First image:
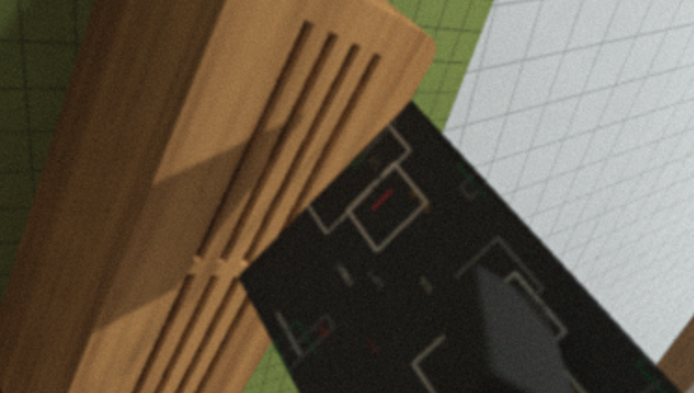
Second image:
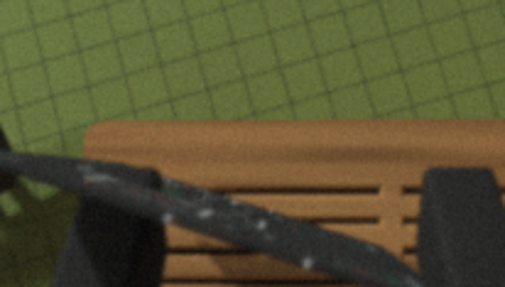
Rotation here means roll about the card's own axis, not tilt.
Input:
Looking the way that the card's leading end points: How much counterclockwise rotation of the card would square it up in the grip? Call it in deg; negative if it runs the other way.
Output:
18
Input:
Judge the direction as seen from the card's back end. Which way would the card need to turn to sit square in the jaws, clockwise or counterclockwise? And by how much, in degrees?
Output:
18 degrees counterclockwise
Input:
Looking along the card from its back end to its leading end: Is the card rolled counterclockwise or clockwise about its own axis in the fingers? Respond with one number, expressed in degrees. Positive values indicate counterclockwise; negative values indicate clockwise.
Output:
-18
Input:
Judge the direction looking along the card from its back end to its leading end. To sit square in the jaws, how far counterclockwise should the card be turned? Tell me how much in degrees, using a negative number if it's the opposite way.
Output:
18
